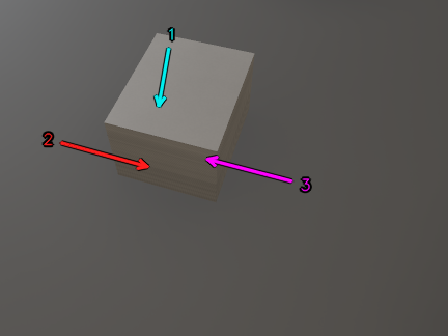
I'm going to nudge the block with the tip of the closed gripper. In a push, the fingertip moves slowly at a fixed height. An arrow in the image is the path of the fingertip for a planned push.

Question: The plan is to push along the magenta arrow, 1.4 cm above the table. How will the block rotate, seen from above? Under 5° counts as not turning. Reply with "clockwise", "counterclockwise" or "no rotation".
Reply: clockwise
